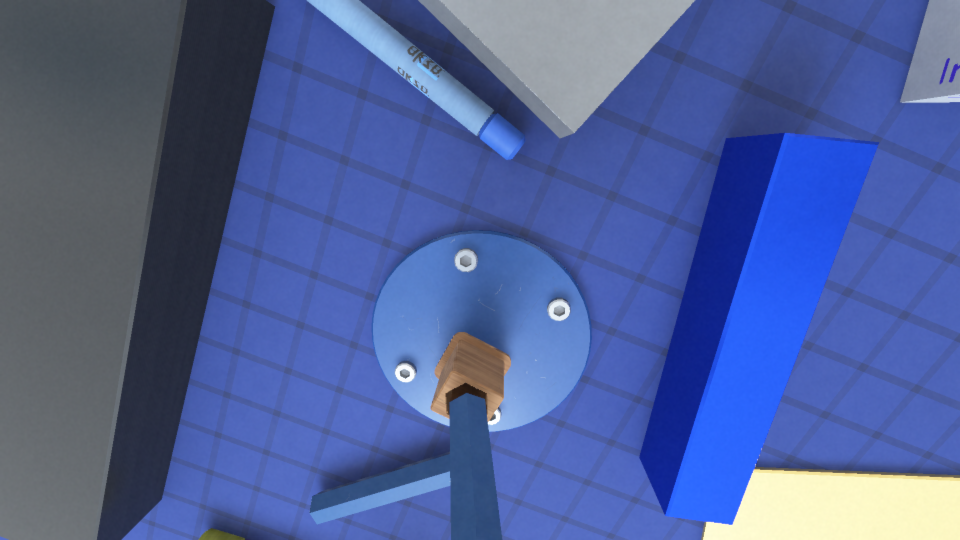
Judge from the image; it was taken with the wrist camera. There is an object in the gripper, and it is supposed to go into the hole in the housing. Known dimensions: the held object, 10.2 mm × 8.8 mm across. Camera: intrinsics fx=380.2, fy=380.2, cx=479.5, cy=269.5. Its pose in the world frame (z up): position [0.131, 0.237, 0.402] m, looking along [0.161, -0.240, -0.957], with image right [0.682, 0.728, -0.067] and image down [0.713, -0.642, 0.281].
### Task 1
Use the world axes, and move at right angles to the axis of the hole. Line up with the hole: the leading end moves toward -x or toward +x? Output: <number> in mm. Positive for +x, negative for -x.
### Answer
0
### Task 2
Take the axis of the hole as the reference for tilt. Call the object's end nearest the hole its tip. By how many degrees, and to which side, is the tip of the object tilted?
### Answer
9.7° to the left
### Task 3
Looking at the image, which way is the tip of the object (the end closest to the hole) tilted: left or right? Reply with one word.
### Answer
left
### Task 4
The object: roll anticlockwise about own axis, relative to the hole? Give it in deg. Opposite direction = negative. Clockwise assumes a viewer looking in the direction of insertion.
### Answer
0.5
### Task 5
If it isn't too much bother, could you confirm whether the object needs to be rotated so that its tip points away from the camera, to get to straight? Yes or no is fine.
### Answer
Yes
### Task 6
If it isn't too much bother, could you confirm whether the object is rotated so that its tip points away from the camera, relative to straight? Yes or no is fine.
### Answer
No
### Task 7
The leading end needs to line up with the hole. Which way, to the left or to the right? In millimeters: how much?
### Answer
0 mm
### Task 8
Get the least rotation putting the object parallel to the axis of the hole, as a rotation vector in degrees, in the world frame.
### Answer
[0, -13, 0]
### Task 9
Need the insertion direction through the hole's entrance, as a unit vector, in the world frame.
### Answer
[0.00, 0.00, -1.00]
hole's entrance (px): (466, 403)
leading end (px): (467, 407)
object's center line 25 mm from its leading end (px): (474, 506)
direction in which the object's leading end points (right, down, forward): [-0.08, -0.44, 0.90]
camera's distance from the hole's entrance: 10.2 cm
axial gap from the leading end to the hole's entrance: 1 mm
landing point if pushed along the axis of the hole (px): (468, 404)
